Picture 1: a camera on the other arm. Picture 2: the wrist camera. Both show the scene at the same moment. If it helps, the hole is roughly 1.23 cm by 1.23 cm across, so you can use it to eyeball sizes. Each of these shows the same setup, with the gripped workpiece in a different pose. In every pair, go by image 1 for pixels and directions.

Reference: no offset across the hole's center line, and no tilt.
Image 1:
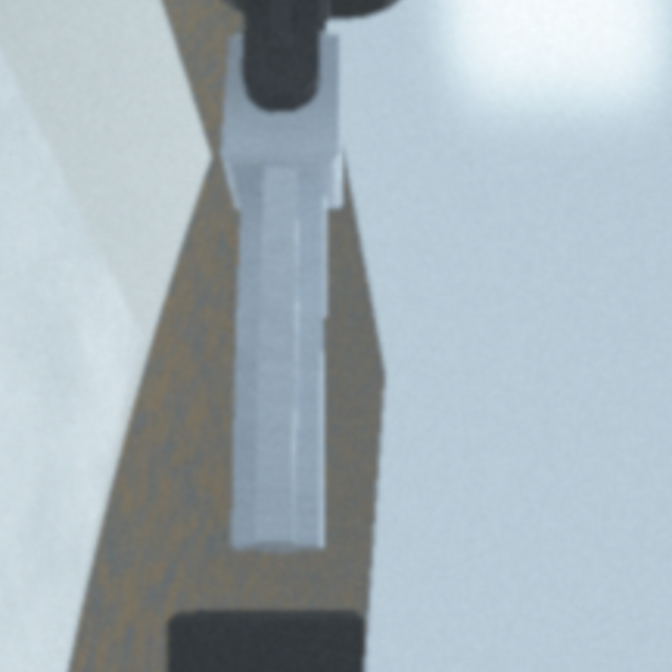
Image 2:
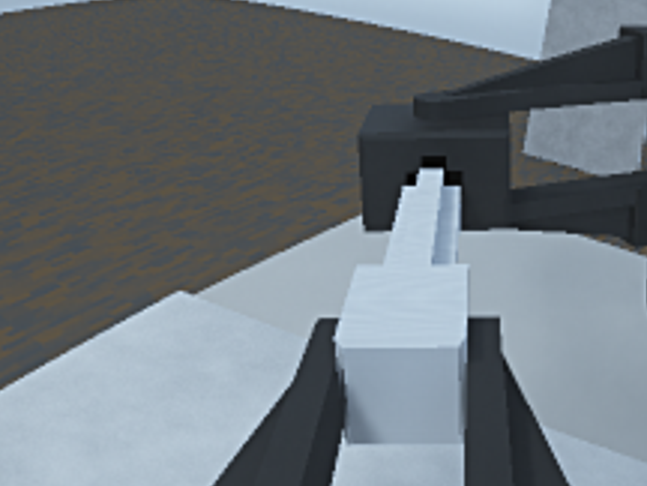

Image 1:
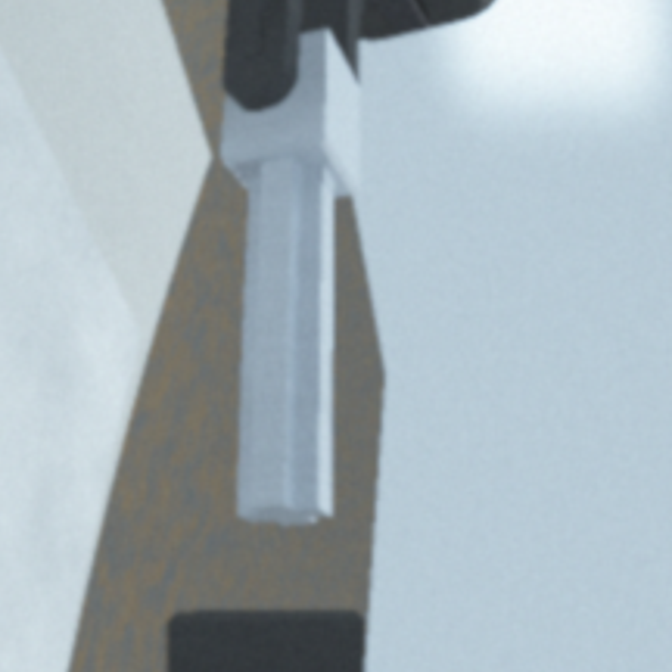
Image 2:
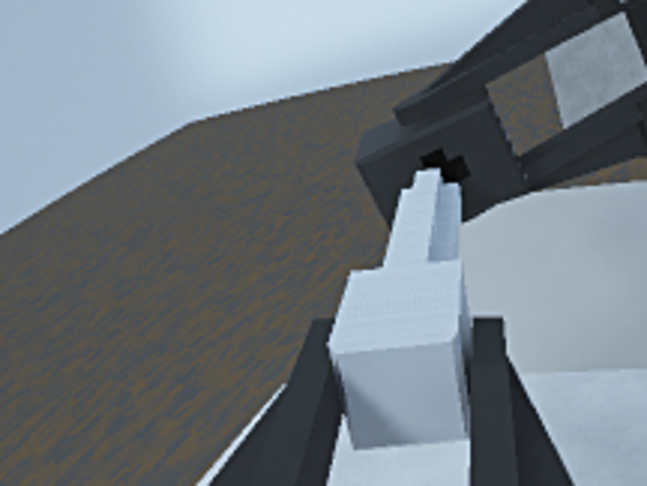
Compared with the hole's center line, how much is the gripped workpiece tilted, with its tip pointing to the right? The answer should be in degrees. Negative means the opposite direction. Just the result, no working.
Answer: 0
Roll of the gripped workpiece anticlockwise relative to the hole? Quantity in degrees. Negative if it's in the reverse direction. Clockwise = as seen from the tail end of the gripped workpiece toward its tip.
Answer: -18
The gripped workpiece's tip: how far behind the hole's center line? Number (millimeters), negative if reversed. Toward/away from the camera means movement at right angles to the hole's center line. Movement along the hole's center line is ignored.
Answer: +2
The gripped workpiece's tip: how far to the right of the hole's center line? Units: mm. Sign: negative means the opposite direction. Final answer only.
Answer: +1
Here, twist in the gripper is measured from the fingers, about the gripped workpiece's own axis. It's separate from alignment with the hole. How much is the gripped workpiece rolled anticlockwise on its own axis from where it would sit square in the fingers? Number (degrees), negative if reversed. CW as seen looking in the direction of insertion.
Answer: +6
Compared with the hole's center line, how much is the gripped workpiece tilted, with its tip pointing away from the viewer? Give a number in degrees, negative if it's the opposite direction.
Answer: -3
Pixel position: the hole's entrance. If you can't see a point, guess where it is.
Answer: [278, 616]

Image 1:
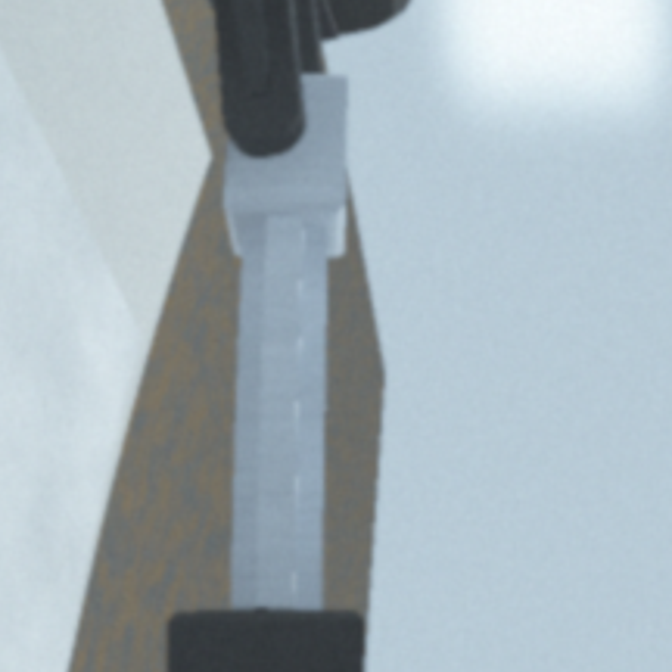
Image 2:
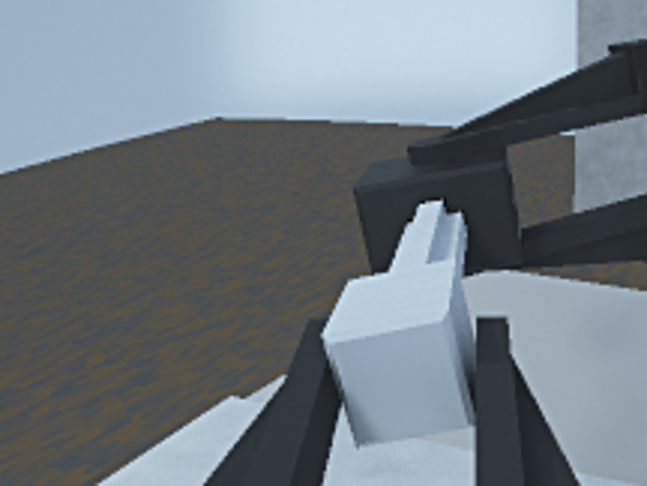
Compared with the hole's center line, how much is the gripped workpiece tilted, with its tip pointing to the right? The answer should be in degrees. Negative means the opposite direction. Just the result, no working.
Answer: -1
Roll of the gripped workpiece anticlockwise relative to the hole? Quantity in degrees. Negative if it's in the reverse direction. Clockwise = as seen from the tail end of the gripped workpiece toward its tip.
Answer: +2
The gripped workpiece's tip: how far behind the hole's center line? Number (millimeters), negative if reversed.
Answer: 0
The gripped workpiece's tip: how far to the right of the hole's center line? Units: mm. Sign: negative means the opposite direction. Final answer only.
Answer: 0
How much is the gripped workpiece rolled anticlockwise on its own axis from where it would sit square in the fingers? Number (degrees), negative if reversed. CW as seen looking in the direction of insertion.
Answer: +12
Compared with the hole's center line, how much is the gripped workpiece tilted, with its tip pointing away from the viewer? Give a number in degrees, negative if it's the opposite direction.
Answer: 0
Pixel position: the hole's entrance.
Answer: [278, 616]

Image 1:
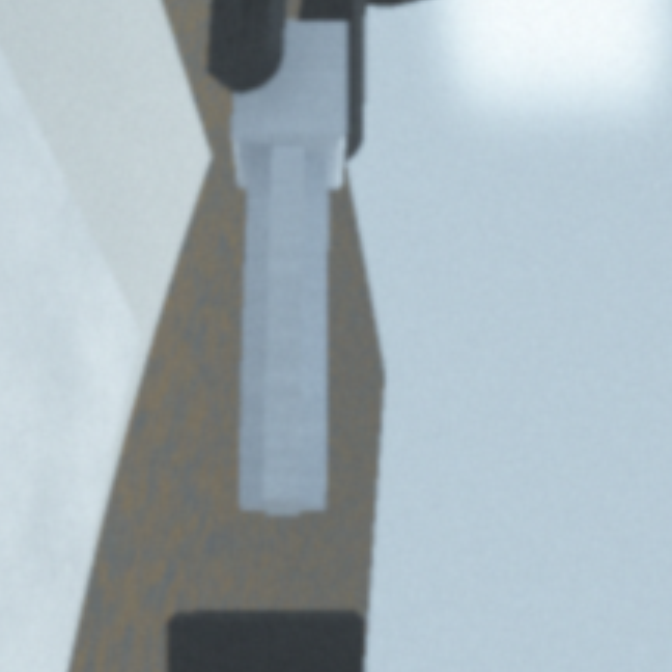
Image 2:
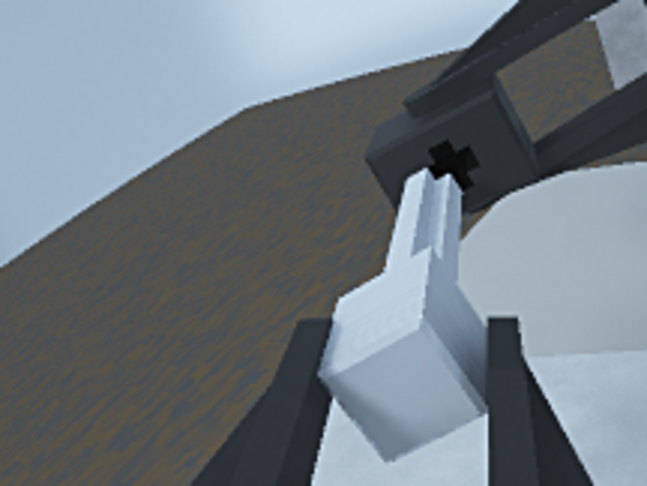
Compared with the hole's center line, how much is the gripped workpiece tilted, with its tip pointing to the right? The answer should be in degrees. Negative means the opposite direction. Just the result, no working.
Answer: 0
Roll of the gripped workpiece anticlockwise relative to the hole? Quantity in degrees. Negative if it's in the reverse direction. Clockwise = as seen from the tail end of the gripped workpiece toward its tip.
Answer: +3
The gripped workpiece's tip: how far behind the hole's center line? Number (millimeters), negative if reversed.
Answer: +4
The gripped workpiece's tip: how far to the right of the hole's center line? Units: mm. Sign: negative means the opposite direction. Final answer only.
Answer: +1
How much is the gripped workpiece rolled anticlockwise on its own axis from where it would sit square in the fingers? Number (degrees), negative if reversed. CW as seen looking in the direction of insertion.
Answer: +30
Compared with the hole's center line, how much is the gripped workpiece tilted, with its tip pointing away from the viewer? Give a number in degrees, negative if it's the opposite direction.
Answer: 0
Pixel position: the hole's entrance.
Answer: [278, 616]

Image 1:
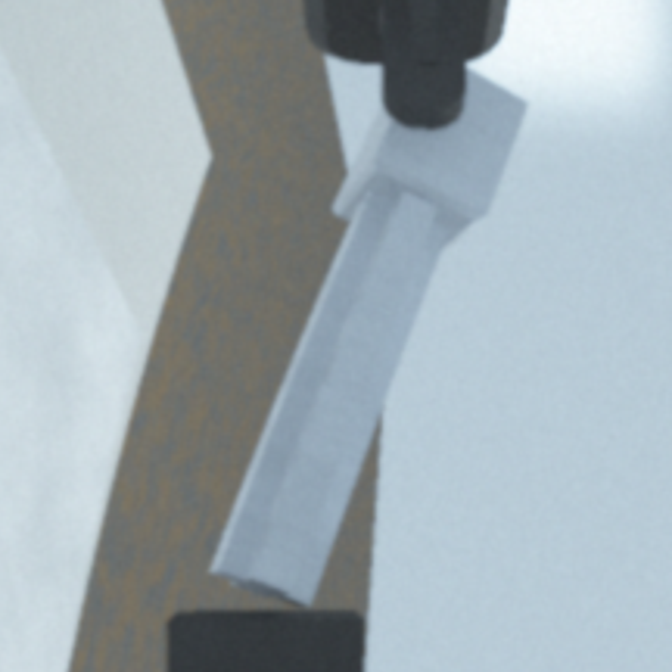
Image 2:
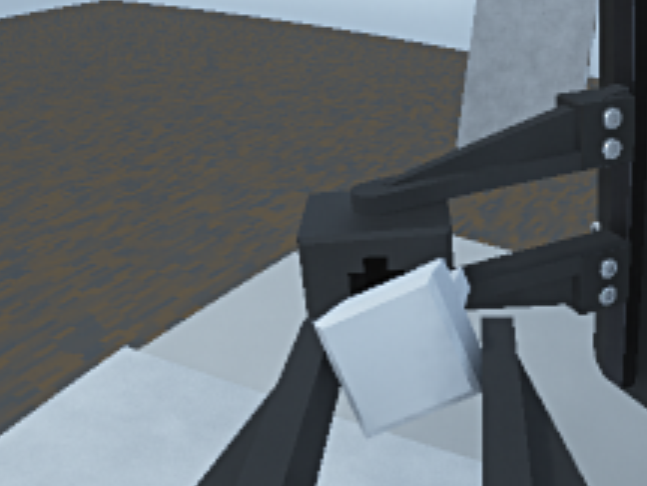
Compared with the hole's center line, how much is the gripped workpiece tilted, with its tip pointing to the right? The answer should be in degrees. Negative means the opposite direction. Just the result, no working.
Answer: -20
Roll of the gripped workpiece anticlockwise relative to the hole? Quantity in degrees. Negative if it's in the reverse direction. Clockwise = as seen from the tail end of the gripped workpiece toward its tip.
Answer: +20
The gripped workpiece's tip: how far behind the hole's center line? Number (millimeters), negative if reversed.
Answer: -13
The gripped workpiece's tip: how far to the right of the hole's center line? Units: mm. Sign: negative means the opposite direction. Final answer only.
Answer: -2
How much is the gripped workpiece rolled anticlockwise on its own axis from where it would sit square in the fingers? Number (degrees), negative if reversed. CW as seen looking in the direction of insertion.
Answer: +22
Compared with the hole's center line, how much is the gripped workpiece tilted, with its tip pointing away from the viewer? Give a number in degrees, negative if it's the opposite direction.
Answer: -4
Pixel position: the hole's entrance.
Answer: [278, 616]
